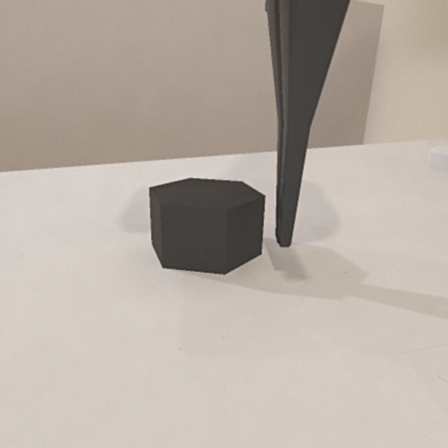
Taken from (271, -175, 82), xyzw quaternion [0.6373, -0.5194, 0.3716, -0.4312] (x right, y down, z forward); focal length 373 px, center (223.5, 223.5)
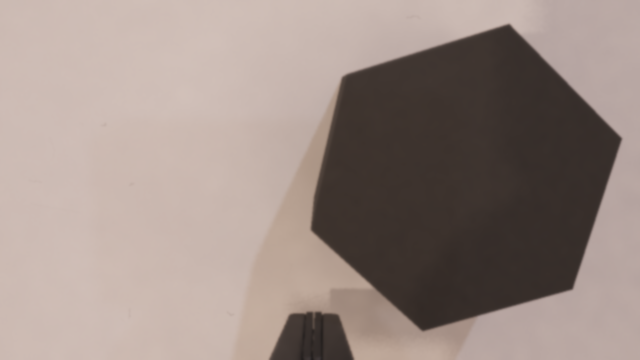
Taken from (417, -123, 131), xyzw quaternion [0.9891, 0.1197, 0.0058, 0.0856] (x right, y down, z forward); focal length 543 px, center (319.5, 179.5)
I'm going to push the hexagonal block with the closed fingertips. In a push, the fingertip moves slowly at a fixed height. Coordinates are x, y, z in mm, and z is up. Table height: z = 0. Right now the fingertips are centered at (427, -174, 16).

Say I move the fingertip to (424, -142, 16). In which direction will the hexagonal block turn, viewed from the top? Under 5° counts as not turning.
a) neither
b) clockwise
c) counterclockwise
b
